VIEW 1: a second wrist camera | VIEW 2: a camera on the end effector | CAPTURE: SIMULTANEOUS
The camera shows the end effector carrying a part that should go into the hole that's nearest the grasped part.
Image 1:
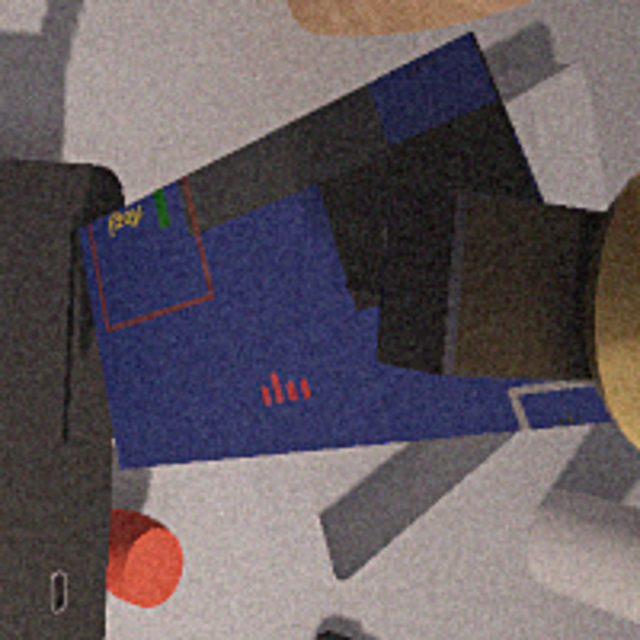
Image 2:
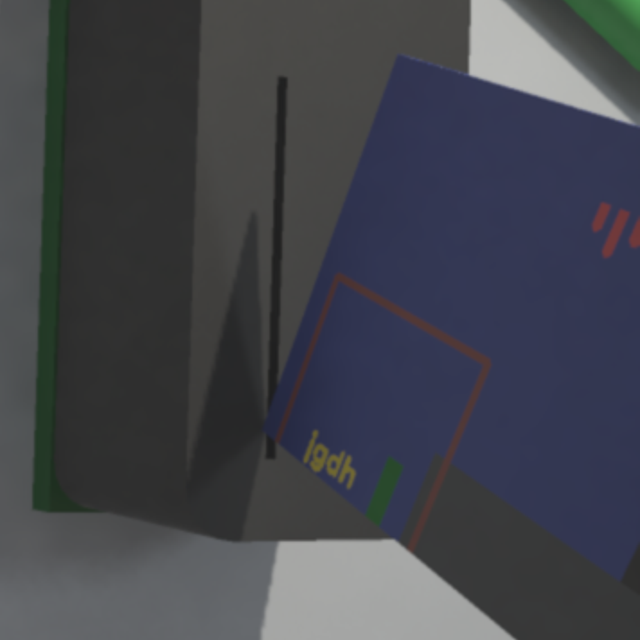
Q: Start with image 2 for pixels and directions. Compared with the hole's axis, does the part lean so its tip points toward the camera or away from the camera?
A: away
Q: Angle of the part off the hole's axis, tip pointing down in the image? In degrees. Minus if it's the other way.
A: -22
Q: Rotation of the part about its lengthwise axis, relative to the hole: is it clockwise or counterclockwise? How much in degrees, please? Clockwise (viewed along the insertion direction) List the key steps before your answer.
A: Across its tip, its midline runs from (266,421) to (395,64)
Matched to the hole, that would run from (276,421) to (385,63)
So it's rolled about 3° clockwise
So: clockwise, 3°
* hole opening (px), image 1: (70,327)
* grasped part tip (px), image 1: (99,343)
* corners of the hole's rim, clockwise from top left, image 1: (71,214), (78,215), (68,439), (61,440)
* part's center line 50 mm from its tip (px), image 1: (298,282)
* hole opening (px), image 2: (276,267)
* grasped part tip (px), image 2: (328,251)
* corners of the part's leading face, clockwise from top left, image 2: (392,64), (398,65), (269,421), (264,420)
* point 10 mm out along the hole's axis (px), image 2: (325,264)
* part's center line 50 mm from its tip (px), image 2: (618,413)
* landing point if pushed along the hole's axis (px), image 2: (276,255)
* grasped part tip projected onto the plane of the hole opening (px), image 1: (70,334)
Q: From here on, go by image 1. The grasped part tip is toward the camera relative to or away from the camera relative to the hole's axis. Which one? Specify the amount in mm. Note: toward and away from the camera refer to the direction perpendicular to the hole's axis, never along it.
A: away, 0.5 mm
